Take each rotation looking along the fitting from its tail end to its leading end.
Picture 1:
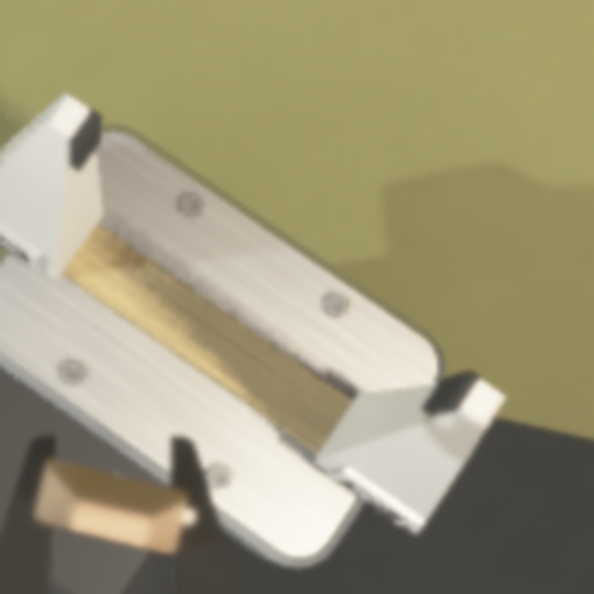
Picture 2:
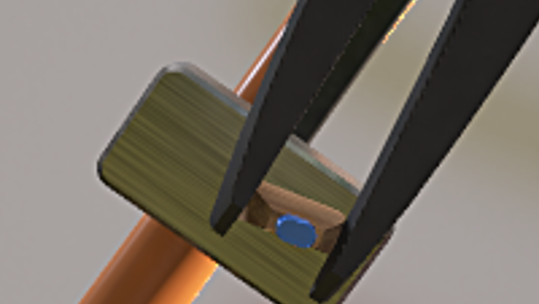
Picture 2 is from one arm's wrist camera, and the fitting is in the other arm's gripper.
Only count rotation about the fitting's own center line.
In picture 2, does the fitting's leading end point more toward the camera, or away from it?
toward
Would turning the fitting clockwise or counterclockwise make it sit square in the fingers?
counterclockwise
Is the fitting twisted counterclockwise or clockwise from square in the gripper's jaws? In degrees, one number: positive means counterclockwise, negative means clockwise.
-13
